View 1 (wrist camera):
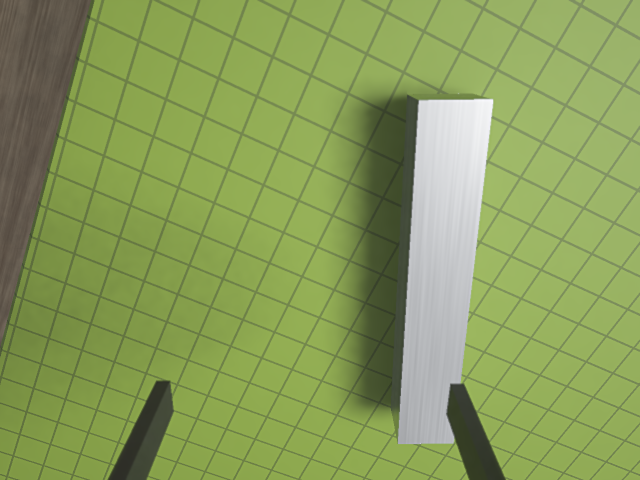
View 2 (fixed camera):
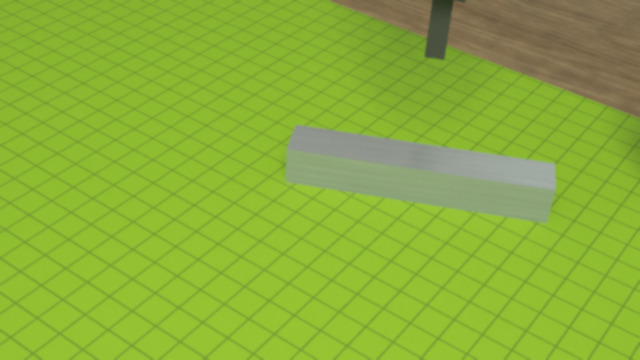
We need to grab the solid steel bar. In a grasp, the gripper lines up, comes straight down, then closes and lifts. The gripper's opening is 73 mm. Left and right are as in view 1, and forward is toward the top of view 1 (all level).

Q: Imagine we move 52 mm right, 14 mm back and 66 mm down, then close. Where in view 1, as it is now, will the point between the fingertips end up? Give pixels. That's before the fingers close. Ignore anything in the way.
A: [443, 316]

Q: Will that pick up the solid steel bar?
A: Yes
